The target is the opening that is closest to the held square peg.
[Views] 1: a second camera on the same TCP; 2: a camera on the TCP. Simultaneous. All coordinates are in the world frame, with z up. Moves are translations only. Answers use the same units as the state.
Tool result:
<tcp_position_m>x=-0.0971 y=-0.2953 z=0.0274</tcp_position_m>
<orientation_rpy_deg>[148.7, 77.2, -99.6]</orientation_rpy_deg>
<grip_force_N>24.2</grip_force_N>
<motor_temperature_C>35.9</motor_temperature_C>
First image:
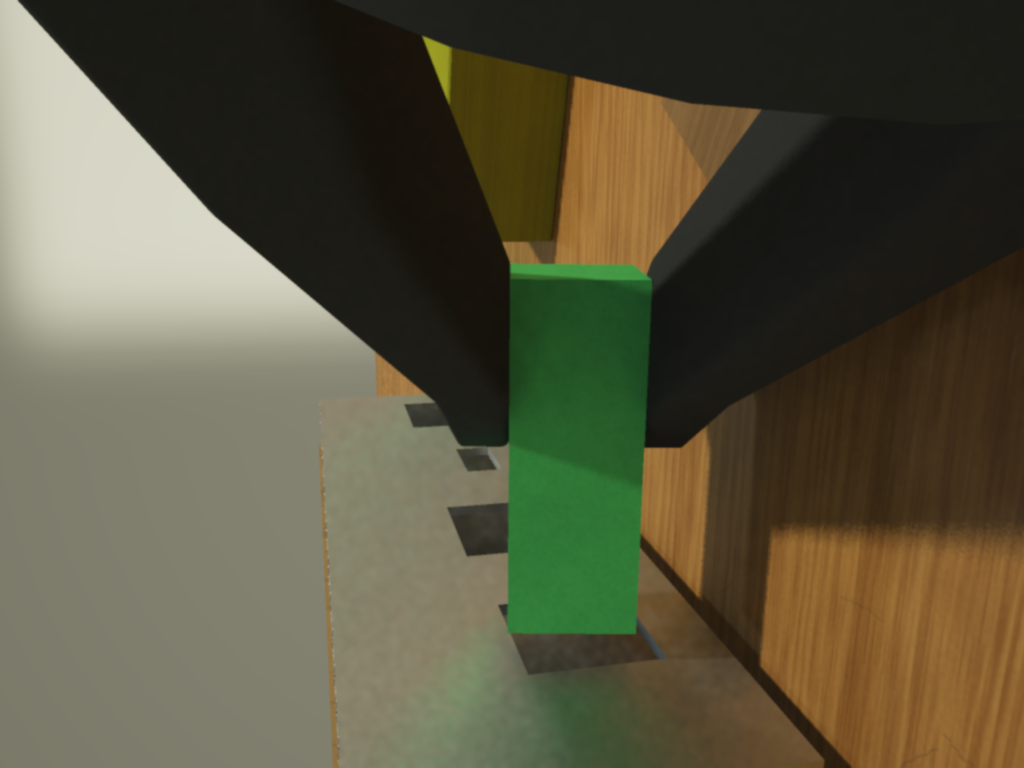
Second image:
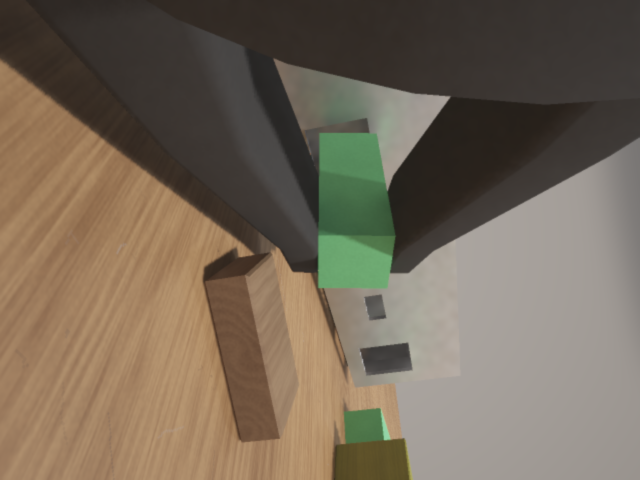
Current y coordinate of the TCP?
-0.2953
